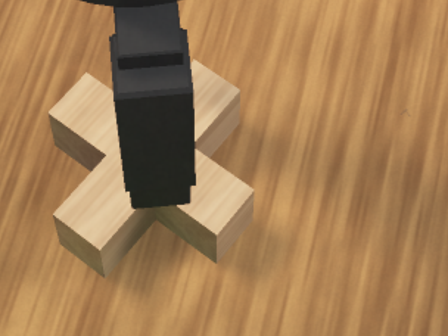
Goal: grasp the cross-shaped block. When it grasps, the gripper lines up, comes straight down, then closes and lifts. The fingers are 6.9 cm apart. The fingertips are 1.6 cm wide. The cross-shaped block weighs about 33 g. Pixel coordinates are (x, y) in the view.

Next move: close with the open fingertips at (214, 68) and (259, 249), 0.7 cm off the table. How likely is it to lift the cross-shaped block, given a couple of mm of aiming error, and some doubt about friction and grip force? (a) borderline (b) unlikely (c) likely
a
